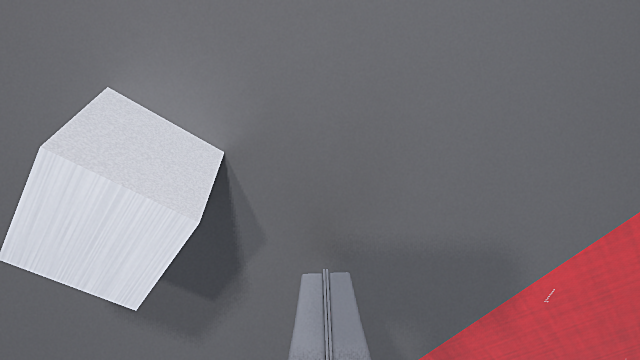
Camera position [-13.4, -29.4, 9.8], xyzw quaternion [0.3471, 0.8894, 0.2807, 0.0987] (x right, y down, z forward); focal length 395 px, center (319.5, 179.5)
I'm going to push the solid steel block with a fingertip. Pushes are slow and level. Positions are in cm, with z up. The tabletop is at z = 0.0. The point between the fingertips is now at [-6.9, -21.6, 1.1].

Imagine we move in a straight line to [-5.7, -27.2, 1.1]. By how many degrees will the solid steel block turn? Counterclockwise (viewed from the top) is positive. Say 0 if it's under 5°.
0

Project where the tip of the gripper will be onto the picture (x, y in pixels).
[159, 206]

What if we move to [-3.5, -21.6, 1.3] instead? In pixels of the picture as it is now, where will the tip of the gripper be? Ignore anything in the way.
[255, 332]
